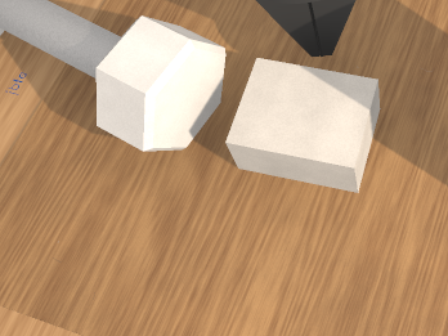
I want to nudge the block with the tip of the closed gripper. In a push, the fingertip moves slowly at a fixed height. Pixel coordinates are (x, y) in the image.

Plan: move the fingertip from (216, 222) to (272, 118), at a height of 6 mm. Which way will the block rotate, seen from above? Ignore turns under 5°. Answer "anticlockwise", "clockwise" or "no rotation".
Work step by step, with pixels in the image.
In the image, it goes mostly up.
The center of mass is at (307, 124). Projected to the push's height, it's at (309, 132).
The push's line passes left of the center of mass.
Pushing up, left of the center of mass, turns it clockwise.
Answer: clockwise
